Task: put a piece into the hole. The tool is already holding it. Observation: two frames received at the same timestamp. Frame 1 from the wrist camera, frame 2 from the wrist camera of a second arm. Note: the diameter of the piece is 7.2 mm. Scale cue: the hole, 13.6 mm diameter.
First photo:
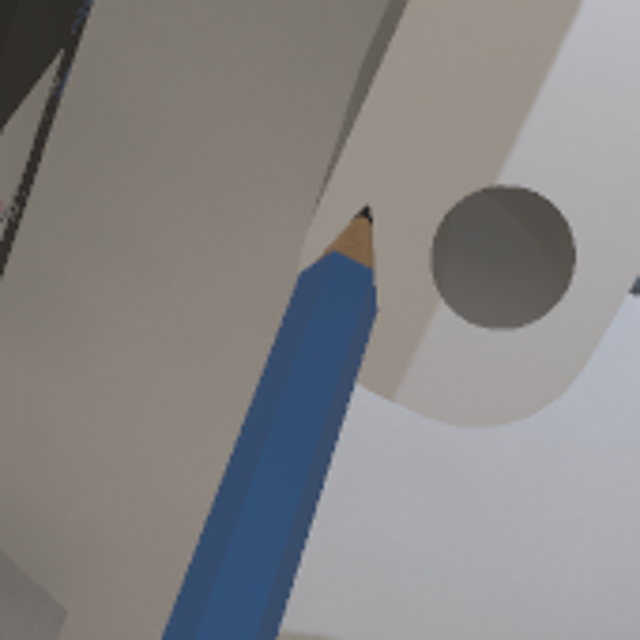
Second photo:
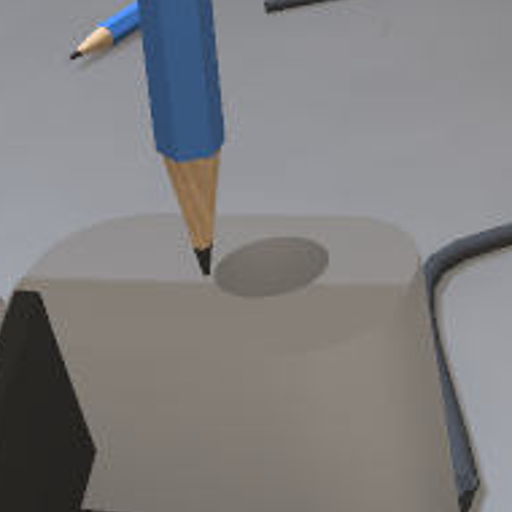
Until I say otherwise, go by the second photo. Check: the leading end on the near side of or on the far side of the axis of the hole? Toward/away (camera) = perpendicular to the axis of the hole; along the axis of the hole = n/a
Near side

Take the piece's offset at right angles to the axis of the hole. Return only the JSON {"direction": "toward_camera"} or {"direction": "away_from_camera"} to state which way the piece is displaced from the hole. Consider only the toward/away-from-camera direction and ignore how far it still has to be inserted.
{"direction": "toward_camera"}

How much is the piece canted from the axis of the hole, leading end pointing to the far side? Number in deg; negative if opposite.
3.5

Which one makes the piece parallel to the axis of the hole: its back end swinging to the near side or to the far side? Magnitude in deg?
3.5 degrees to the far side

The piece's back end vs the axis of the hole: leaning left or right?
Right

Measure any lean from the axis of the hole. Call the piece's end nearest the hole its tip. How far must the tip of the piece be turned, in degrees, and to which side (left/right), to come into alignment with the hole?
5.0 degrees, right
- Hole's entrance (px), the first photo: x=502, y=259
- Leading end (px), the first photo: x=367, y=209
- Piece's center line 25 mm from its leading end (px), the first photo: x=319, y=348
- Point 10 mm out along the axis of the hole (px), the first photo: x=498, y=301
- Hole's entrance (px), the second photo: x=271, y=266
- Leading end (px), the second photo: x=206, y=274
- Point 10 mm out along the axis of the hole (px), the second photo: x=255, y=190
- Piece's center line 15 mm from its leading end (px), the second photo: x=191, y=149
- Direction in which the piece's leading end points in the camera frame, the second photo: [0.02, 0.90, 0.43]
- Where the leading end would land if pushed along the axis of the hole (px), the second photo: x=220, y=332
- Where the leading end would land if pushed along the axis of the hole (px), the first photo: x=374, y=180

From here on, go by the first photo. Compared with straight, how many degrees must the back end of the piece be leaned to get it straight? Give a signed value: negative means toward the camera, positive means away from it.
-5.5°

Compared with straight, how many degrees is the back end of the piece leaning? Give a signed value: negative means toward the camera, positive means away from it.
+5.5°

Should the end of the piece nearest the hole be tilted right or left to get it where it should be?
left

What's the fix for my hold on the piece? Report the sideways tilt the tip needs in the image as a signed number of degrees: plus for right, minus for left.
-2.5°
